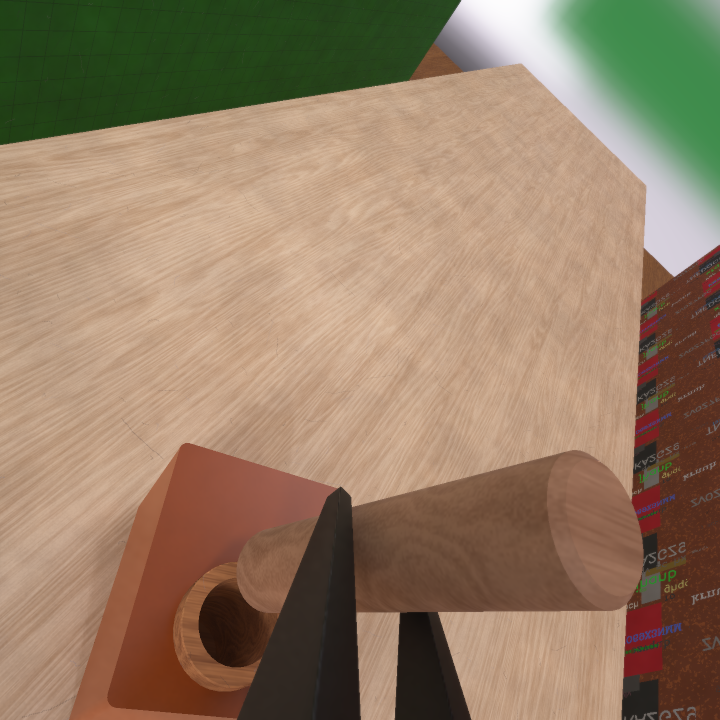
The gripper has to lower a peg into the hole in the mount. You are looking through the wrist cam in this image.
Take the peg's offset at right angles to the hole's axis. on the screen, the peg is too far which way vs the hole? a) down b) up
b
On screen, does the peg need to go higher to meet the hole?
No
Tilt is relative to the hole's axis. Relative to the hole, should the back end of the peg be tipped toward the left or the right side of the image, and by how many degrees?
Toward the left side, 5.0 degrees
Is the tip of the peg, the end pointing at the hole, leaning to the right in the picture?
No
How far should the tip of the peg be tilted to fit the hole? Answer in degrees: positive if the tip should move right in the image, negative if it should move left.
+5.0°
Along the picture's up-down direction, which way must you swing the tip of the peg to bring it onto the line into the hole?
Downward
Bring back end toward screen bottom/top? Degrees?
Toward screen top, 12.0°
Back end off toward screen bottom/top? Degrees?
Toward screen bottom, 12.0°
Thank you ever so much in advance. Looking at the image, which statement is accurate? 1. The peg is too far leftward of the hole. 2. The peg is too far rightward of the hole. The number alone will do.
2
